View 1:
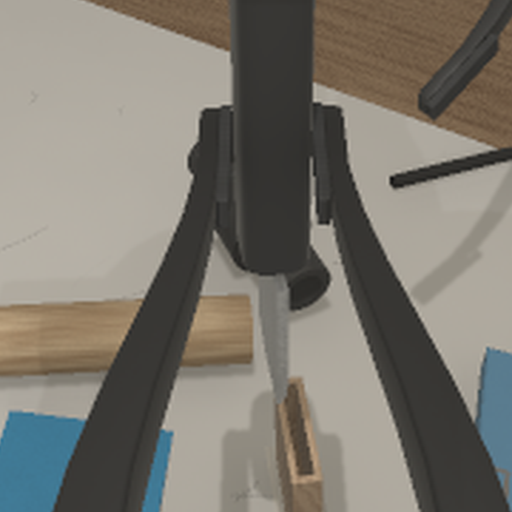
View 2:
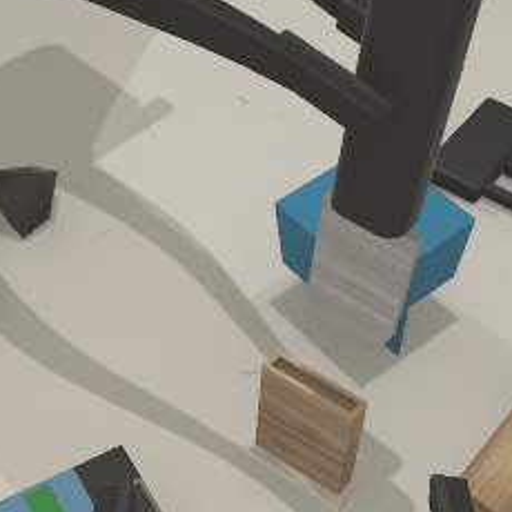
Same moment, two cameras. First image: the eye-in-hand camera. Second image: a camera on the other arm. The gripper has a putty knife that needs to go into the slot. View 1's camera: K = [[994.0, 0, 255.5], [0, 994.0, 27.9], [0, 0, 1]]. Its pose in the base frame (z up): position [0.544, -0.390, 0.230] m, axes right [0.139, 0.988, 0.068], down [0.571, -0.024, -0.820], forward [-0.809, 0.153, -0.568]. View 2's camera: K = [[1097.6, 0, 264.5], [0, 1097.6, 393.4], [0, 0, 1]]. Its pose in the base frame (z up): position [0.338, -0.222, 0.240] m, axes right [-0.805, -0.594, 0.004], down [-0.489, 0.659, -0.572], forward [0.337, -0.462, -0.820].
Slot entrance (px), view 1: (297, 427)
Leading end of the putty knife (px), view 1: (273, 376)
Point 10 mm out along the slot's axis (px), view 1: (297, 401)
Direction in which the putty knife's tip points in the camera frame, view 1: [0.01, 0.85, 0.53]
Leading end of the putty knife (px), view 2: (344, 335)
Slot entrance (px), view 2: (314, 383)
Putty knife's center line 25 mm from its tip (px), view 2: (363, 258)
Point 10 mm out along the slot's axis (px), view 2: (318, 355)
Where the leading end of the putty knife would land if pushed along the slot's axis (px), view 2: (337, 378)
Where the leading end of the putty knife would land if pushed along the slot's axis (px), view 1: (274, 417)
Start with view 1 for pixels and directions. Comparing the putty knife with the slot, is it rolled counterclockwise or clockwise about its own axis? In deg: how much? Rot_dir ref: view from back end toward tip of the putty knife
2° counterclockwise
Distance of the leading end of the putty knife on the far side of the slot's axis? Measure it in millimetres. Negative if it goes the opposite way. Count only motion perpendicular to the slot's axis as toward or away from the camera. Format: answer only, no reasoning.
+2.5
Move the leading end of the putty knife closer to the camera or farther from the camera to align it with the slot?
Closer
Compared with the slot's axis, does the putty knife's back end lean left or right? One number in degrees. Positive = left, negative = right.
-1
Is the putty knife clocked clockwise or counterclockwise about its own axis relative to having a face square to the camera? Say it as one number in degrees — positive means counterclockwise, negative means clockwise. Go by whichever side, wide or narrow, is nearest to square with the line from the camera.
+10
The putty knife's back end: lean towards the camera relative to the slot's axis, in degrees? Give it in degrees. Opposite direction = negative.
-3
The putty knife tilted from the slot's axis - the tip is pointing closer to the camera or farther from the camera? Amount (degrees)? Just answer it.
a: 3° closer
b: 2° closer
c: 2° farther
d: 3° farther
a
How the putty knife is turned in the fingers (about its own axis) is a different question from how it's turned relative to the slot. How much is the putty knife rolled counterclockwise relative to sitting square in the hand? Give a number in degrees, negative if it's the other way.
+10
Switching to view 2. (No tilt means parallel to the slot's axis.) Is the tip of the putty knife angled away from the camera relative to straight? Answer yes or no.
yes
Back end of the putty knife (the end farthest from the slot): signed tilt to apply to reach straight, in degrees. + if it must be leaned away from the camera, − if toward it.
3°
